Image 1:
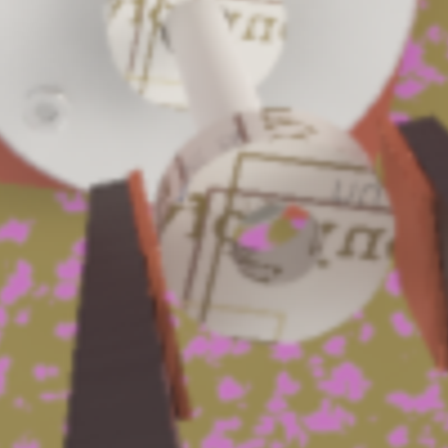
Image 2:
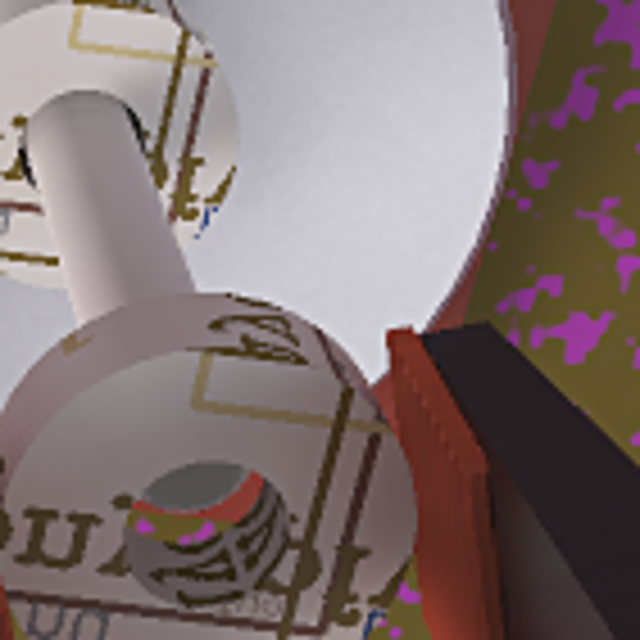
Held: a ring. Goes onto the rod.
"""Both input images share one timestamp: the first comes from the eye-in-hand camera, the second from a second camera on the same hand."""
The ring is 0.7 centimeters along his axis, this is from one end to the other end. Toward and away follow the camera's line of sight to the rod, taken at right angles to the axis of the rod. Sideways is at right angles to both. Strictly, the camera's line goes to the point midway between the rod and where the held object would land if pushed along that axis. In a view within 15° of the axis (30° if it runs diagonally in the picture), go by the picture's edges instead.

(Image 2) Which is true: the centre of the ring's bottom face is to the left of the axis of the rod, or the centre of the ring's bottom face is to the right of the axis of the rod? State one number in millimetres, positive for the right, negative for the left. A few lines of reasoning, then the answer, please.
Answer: Leading end at (184, 472), rod at (189, 458)
Gap along the axis ≈ 2.2 mm
Pushed straight on, it lands at (178, 453)
Its miss has a component of 9.2 px to the left
Scale that way ≈ 18.45 px/mm
Offset = 9.2 / 18.45 = 0.5 mm
Answer: -0.5

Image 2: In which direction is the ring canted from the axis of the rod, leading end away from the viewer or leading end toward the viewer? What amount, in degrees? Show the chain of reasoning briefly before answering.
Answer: Leading end at (184, 472)
10 mm back along its center line: (215, 561)
If it were straight, that would be at (215, 564)
The difference has a component of 2.3 px toward the viewer
At about 16.68 px/mm, that's 2.3 / 16.68 = 0.1 mm
Its tail end leans asin(0.1 / 10) = 1° that way, so its leading end points away from the viewer
Answer: away, 1°
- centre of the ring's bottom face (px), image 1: (264, 208)
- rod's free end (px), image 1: (254, 195)
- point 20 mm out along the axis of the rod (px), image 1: (290, 297)
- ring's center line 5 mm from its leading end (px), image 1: (273, 233)
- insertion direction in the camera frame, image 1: [0.00, -0.43, 0.90]
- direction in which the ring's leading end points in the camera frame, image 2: [0.00, -0.44, 0.90]
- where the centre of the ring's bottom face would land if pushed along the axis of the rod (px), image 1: (261, 198)

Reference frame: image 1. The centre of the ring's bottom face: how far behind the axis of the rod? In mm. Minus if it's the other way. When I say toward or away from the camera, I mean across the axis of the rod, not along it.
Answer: 0.5
